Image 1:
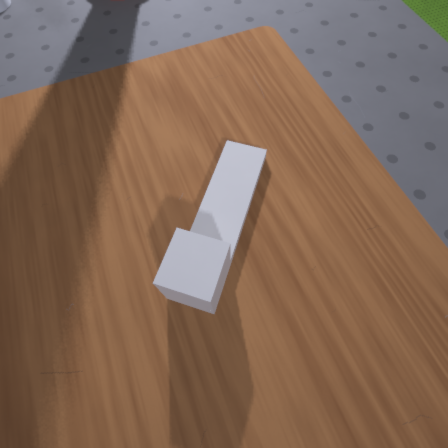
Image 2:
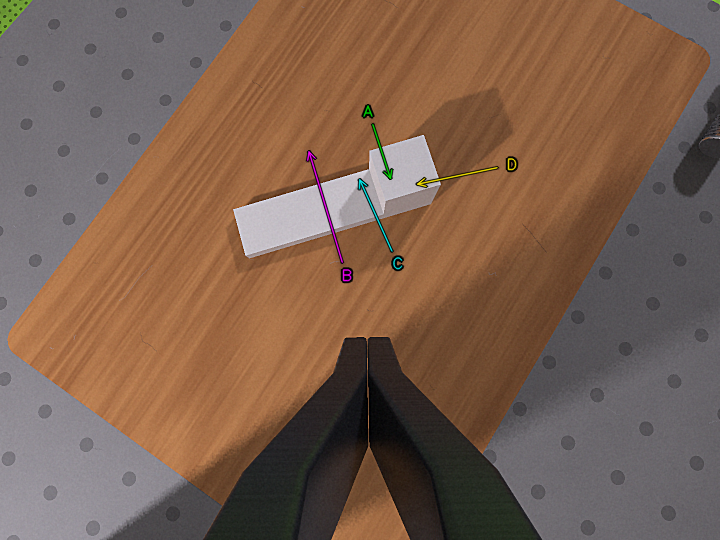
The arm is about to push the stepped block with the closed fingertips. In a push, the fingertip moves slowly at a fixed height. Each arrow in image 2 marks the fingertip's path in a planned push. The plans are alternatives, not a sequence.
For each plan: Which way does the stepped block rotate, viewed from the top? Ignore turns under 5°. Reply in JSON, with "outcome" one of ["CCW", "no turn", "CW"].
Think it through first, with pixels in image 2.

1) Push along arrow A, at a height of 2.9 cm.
Center of mass: (362, 194)
Path: (372, 124) to (390, 178)
Looking along the push, its line passes 1.8 cm left of the center of mass.
Pushing on the left turns it clockwise.
Answer: {"outcome": "CW"}

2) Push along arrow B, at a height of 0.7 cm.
Center of mass: (362, 194)
Path: (342, 262) to (309, 151)
Looking along the push, its line passes 2.5 cm left of the center of mass.
Pushing on the left turns it clockwise.
Answer: {"outcome": "CW"}
